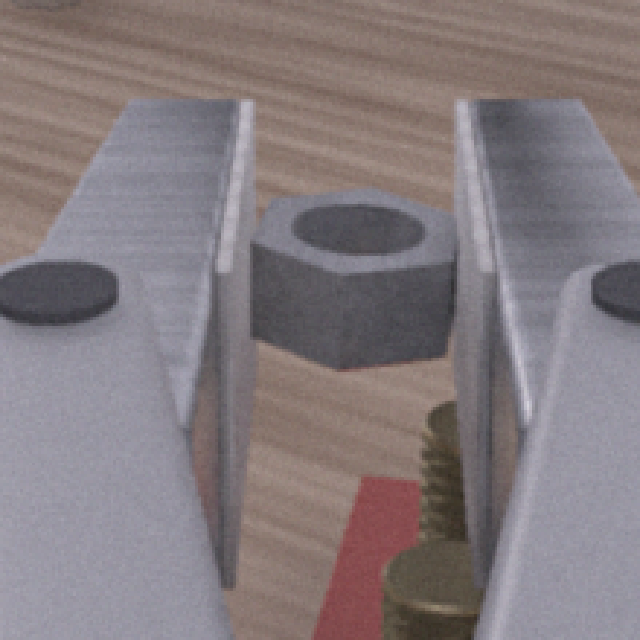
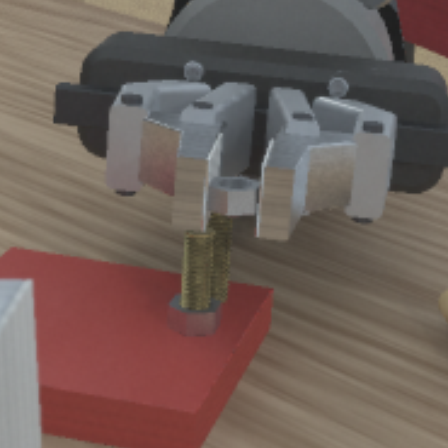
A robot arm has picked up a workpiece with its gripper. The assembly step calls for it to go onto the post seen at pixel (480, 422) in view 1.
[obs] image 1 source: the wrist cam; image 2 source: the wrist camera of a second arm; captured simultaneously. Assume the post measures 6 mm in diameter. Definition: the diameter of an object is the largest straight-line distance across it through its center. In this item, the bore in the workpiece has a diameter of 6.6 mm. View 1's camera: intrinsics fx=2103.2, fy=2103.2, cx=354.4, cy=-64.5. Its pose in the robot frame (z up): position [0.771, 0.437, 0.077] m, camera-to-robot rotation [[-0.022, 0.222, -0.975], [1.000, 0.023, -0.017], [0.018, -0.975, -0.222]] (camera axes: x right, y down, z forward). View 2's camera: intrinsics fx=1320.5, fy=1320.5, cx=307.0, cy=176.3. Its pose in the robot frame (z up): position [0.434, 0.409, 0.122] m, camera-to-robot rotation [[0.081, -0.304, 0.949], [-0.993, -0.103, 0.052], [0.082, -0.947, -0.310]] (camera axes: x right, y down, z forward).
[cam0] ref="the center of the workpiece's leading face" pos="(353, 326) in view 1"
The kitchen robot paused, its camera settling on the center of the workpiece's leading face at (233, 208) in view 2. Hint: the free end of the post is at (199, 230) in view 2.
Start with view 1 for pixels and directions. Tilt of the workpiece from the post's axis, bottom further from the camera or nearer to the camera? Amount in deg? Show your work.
If it were straight, the workpiece would be seen about 67° from end-on
It's seen about 65° from end-on
Its top leans 67 - 65 = 2° nearer to the camera, so its bottom points further from the camera
Final answer: 2° further
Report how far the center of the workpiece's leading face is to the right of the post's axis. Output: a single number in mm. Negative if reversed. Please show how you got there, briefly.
Bottom at (353, 326), post at (480, 422)
Gap along the axis ≈ 5.1 mm
Pushed straight on, it lands at (351, 421)
Its miss has a component of 128.6 px to the left
Scale that way ≈ 20.22 px/mm
Offset = 128.6 / 20.22 = 6.4 mm
Final answer: -6.4
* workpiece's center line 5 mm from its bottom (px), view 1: (358, 230)
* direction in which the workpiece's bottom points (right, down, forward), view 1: [-0.05, 0.97, 0.25]
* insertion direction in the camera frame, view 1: [-0.02, 0.97, 0.22]
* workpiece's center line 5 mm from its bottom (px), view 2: (234, 184)
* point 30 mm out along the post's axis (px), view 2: (208, 81)
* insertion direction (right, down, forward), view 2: [-0.08, 0.95, 0.31]
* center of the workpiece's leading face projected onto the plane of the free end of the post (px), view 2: (232, 233)
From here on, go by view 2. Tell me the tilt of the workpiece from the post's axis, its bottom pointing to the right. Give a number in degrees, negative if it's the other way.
2
